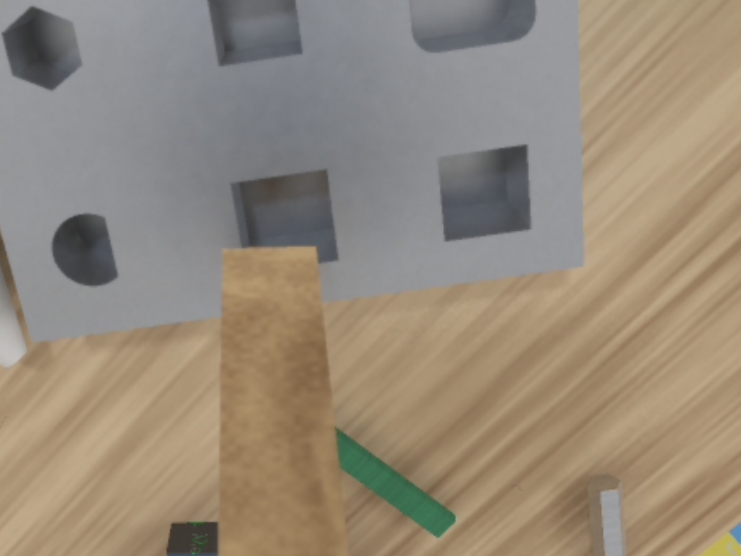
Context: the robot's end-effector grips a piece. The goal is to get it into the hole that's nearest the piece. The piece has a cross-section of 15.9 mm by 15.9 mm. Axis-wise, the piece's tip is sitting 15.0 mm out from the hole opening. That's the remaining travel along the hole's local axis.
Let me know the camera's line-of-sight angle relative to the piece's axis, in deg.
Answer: 41°
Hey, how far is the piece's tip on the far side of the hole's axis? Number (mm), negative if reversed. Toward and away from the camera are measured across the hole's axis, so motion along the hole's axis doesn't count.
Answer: 6
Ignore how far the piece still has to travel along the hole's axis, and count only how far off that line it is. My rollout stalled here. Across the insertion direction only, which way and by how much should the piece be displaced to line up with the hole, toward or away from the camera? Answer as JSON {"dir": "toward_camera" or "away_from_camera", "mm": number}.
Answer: {"dir": "toward_camera", "mm": 6}
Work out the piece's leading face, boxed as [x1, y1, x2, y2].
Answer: [221, 246, 315, 317]
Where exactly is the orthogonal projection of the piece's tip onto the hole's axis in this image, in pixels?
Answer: (286, 248)
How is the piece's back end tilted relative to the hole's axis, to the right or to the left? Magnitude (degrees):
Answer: right, 2°
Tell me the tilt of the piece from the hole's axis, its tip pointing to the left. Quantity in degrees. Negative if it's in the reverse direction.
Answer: 2
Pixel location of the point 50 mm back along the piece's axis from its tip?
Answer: (280, 523)
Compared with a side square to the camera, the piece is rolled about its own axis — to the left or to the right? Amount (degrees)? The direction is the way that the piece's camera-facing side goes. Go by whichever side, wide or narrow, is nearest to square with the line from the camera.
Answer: right, 2°
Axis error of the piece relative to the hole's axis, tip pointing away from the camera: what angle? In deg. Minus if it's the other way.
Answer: -20
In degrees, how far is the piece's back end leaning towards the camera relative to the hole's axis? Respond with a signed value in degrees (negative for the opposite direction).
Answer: -20
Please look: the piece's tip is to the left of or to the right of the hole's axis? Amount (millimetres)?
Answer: left, 3 mm
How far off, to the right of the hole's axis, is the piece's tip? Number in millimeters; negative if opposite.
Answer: -3
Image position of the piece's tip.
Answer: (269, 283)
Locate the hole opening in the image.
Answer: (285, 222)
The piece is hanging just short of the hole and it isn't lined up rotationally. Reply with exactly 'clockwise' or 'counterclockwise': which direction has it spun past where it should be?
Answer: clockwise
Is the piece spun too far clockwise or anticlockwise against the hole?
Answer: clockwise
